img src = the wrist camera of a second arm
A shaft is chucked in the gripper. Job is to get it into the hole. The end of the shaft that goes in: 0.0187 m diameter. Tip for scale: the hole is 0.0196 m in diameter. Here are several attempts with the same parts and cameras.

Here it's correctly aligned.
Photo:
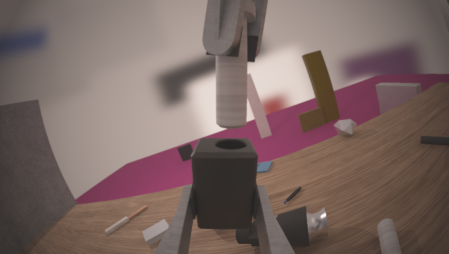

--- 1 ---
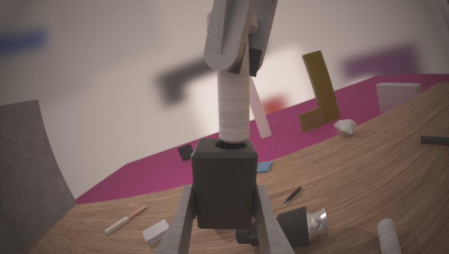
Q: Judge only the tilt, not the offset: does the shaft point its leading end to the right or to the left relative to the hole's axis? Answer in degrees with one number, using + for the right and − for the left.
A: 1
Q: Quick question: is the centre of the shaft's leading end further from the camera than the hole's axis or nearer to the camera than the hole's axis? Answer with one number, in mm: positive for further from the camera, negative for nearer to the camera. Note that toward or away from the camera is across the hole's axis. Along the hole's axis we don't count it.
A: 0.3
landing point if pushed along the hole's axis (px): [234, 143]
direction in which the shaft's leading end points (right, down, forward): [0.03, 0.97, 0.26]

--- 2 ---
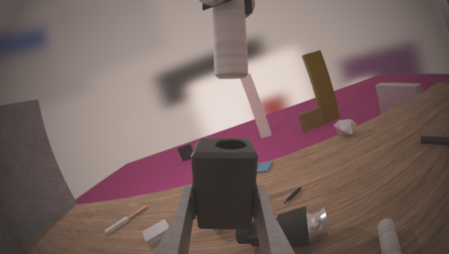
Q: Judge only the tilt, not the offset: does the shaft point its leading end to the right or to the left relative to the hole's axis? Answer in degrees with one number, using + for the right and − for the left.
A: 2
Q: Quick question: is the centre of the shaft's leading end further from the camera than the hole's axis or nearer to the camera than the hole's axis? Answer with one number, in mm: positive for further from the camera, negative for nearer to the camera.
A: -6.4
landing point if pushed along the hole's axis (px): [231, 147]
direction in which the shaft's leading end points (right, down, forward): [0.04, 0.98, 0.20]

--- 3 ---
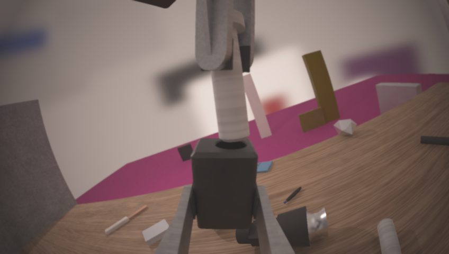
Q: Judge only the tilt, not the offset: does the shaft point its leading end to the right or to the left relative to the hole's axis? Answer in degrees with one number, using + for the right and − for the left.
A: 7
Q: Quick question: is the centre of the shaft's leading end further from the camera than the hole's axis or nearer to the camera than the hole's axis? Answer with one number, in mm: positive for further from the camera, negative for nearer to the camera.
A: -1.7
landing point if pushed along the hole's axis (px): [234, 144]
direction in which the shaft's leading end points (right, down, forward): [0.12, 0.98, 0.16]

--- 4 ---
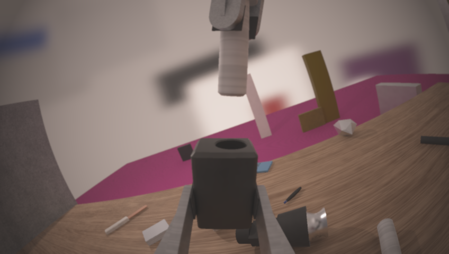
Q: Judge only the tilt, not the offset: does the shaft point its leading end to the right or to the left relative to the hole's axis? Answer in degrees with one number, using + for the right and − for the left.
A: -2
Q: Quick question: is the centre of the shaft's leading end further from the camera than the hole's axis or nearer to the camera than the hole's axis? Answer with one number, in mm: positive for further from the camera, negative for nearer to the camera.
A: 10.4
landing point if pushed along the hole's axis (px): [231, 139]
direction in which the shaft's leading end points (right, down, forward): [-0.04, 0.97, 0.24]

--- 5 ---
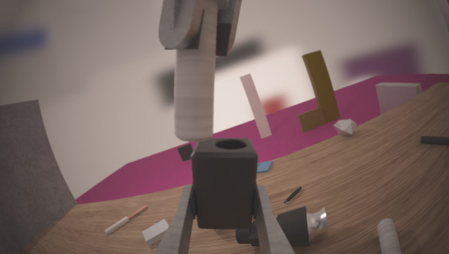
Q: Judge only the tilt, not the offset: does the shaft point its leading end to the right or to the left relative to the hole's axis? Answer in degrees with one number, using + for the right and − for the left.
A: -2
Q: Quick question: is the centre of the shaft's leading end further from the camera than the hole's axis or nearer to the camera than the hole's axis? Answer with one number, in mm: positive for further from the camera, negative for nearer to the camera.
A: -22.8
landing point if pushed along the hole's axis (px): [195, 158]
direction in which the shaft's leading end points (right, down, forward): [-0.03, 0.98, 0.18]

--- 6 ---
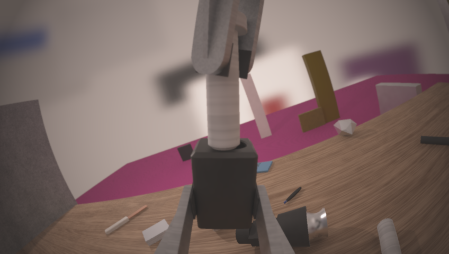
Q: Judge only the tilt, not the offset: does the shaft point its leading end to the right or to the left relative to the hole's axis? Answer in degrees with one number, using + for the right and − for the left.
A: 1
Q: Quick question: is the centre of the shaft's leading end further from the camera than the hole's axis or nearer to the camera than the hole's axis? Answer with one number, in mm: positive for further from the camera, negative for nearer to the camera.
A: -6.4
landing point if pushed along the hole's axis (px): [224, 147]
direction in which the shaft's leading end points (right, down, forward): [0.02, 0.98, 0.18]

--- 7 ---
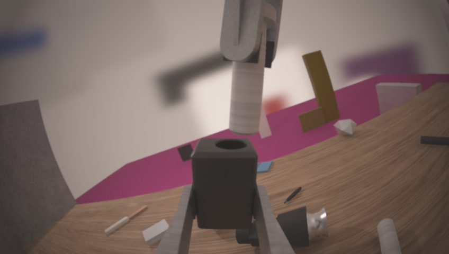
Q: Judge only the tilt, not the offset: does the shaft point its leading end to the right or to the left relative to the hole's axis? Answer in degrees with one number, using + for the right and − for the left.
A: -3
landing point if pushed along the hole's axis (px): [243, 143]
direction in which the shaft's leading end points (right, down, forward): [-0.06, 0.96, 0.26]
